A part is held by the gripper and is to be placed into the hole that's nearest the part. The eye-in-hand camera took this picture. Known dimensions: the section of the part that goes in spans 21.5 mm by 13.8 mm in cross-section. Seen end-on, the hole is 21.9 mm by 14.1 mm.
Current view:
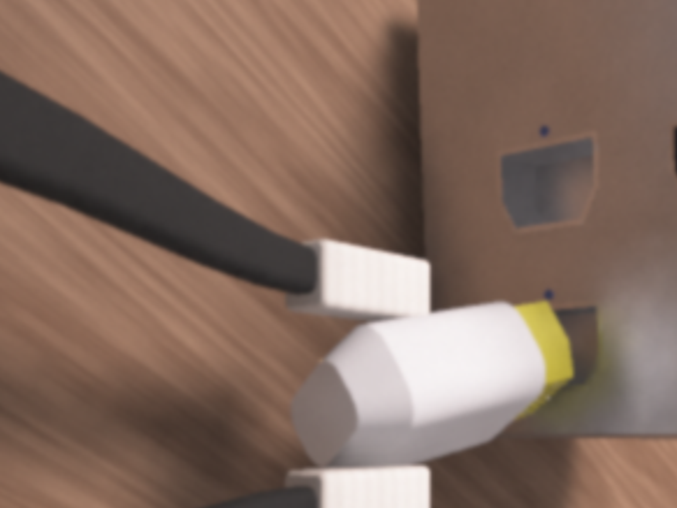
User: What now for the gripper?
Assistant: Swing the part's back end 11 degrees up in the image and 7 degrees towards the camera, pivoting on its tip. Twist it 28 degrees clockwise, as seen from its back end. Shift the part 3.0 mm up in the image and 1.8 mm towards the camera. Then guide it straight in.

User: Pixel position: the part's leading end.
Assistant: (534, 363)

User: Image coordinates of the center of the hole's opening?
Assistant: (551, 348)

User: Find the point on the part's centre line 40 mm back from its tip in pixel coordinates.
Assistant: (338, 411)

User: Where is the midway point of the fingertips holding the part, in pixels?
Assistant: (411, 395)

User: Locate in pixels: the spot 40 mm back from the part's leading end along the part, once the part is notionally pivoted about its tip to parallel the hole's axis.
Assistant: (353, 359)

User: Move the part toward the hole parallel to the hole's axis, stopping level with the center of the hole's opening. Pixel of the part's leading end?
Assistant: (543, 364)

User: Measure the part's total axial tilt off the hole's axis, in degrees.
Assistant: 13 degrees
